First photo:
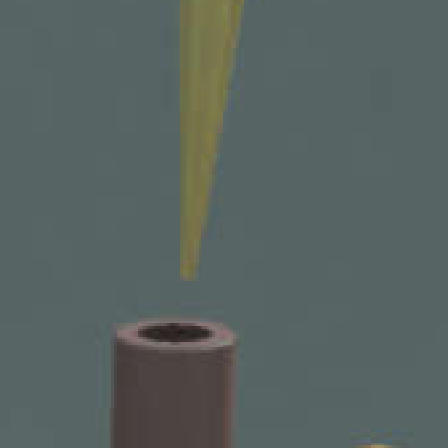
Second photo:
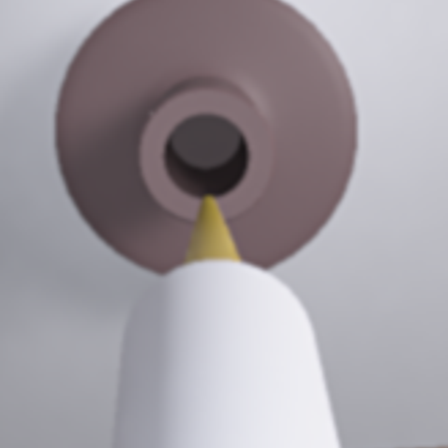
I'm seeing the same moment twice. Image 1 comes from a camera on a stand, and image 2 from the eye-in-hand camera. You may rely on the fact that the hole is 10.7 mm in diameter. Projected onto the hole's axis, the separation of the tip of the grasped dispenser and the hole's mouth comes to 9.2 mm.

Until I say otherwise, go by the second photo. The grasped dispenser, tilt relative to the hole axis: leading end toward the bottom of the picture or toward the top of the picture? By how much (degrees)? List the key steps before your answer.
Leading end at (208, 204)
50 mm back along its center line: (218, 355)
If it were straight, that would be at (210, 263)
The difference has a component of 93.8 px toward the bottom of the picture
At about 11.27 px/mm, that's 93.8 / 11.27 = 8.3 mm
Its rear end leans asin(8.3 / 50) = 10° that way, so its leading end points toward the top of the picture
Answer: Up, 10°
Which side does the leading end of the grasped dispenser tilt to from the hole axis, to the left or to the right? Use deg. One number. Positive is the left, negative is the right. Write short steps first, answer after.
Leading end at (208, 204)
50 mm back along its center line: (218, 355)
If it were straight, that would be at (210, 263)
The difference has a component of 7.6 px to the right
At about 11.3 px/mm, that's 7.6 / 11.3 = 0.7 mm
Its rear end leans asin(0.7 / 50) = 1° that way, so its leading end points to the left
Answer: 1
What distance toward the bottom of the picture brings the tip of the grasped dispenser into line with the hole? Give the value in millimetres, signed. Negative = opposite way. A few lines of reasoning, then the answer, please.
Leading end at (208, 204), hole at (206, 156)
Gap along the axis ≈ 9.2 mm
Pushed straight in, it lands at (207, 197)
Its miss has a component of 40.8 px toward the bottom of the picture
Scale that way ≈ 8.11 px/mm
Offset = 40.8 / 8.11 = 5.0 mm
Answer: -5.0
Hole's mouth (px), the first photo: (174, 333)
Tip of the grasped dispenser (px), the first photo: (187, 276)
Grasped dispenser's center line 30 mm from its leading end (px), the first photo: (205, 66)
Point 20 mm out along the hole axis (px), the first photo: (178, 191)
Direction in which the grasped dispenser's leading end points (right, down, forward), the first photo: [-0.03, 0.85, 0.52]
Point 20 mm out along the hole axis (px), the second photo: (206, 169)
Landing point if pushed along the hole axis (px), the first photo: (185, 341)
